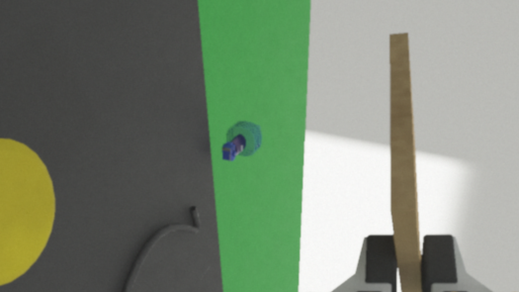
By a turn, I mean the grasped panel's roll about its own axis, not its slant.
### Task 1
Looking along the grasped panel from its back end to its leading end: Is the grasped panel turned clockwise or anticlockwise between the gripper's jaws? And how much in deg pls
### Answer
5° anticlockwise

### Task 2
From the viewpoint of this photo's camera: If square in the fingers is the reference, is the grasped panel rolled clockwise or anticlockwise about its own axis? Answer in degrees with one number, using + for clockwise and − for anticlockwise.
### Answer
-5

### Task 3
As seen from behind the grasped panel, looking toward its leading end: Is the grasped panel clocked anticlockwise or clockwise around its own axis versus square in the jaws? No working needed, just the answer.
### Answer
Anticlockwise
